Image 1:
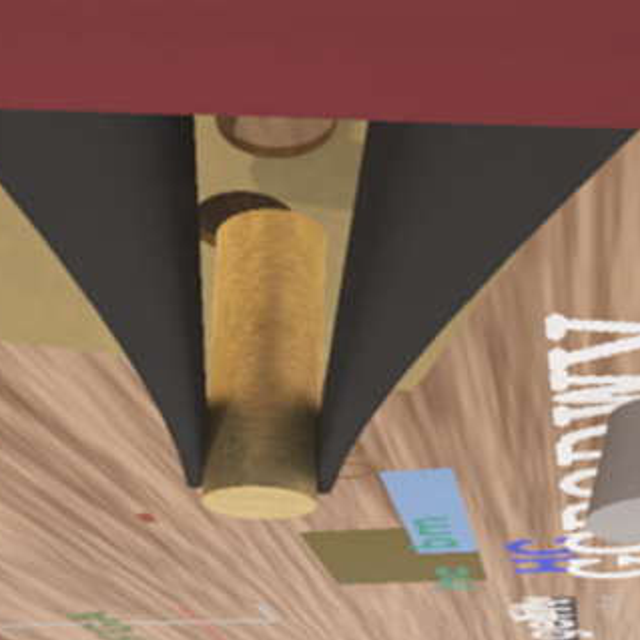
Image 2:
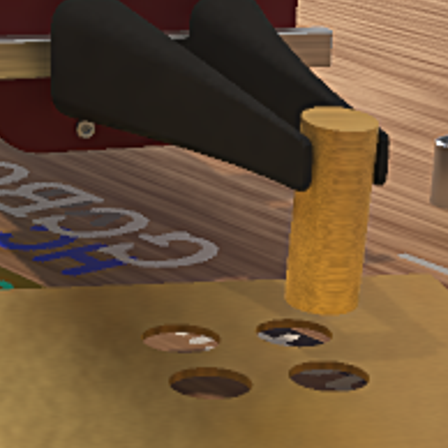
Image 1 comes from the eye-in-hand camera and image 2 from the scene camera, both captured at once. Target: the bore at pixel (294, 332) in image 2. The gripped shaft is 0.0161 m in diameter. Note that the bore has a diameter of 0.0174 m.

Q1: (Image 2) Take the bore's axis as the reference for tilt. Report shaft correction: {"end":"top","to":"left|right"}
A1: {"end":"top","to":"left"}
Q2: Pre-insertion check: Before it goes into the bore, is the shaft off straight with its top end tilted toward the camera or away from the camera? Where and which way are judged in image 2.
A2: Its top end is tilted 3° toward the camera.
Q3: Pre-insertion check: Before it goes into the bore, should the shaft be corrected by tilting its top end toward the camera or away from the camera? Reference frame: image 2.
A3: Its top end should be tilted 3° away from the camera.
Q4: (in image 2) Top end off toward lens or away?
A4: toward
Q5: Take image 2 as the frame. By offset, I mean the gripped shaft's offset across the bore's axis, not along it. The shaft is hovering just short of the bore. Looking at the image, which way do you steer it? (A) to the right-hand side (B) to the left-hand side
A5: B
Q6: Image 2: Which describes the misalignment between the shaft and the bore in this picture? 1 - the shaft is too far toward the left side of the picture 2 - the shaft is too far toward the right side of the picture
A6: 2
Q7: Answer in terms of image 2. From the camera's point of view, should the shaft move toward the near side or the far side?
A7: Toward the far side.
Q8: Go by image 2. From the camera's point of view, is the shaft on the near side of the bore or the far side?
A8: The near side.
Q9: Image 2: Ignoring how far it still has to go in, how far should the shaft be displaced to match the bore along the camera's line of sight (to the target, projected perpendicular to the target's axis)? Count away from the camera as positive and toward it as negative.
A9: +10 mm
